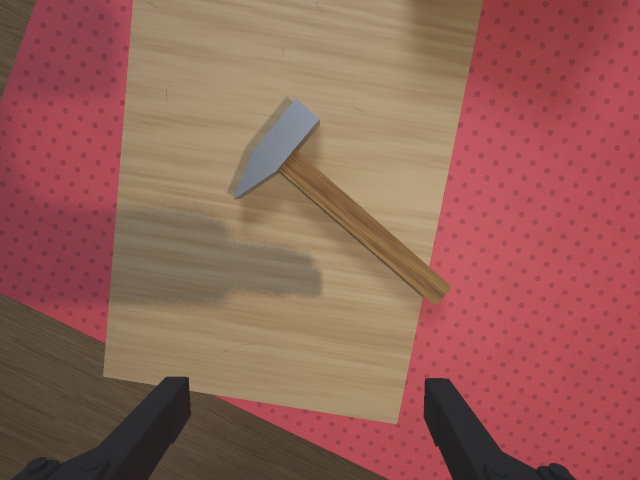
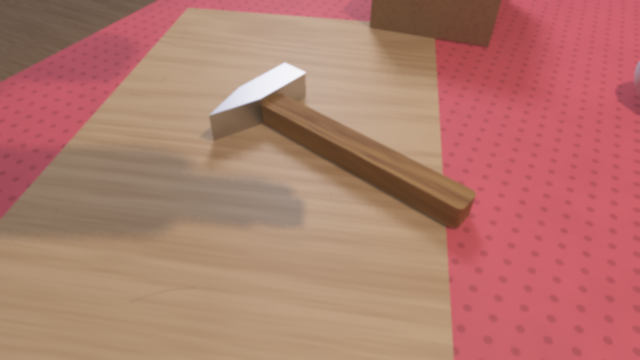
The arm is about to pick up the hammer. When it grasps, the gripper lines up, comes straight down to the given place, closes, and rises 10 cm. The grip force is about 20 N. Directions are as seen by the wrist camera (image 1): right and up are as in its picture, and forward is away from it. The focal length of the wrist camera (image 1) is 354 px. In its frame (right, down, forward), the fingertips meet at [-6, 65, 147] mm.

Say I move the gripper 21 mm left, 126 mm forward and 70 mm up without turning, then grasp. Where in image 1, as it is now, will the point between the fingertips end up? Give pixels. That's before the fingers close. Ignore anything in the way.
[285, 233]

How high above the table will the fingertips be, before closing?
7 mm

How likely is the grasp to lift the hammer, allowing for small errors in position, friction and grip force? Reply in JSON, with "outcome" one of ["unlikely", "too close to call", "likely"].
{"outcome": "unlikely"}

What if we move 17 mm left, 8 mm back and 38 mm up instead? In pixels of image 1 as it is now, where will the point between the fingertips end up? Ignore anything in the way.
[261, 307]

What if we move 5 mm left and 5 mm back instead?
[293, 402]

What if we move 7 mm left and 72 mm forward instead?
[298, 345]

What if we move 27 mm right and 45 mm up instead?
[371, 289]
